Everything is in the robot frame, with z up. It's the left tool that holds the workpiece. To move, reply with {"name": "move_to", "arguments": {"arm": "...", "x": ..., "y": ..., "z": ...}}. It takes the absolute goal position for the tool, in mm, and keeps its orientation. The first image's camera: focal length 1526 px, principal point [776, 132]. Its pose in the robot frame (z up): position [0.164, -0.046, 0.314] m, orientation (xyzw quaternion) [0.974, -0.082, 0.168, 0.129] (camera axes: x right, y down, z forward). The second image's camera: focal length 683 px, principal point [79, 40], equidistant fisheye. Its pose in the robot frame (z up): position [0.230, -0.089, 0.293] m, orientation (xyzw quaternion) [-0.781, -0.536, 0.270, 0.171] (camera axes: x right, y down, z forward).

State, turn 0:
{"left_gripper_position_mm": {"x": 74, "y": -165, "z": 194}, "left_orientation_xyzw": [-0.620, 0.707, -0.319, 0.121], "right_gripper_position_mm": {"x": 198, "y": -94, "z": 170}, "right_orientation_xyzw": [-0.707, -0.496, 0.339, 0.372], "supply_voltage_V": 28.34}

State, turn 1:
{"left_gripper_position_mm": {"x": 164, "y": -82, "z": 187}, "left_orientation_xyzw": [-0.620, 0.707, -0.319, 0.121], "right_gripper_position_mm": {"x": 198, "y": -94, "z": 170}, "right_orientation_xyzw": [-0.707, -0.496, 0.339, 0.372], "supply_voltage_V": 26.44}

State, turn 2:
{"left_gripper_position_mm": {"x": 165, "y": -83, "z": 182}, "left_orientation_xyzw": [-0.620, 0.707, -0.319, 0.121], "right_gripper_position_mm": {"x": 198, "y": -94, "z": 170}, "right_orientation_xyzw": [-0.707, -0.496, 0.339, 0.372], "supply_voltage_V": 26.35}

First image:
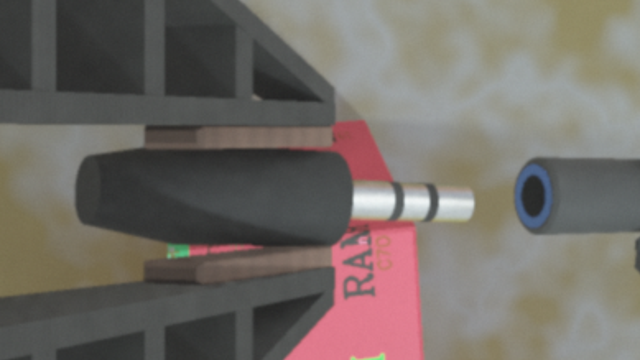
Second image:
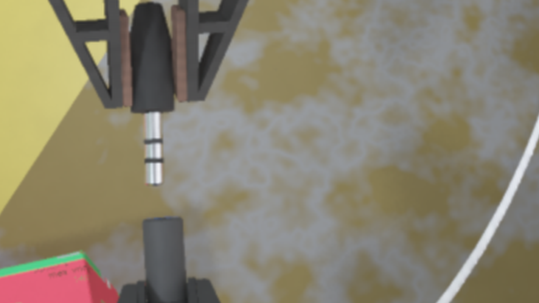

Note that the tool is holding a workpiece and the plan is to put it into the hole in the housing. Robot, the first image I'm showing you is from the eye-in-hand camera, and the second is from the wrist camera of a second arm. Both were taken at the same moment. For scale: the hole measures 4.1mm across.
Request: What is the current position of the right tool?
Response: {"x": 198, "y": -94, "z": 170}

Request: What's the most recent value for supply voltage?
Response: 26.35 V

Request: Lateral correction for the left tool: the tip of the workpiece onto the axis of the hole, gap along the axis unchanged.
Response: {"name": "move_to", "arguments": {"arm": "left", "x": 166, "y": -82, "z": 184}}

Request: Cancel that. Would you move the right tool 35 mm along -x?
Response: {"name": "move_to", "arguments": {"arm": "right", "x": 163, "y": -94, "z": 170}}
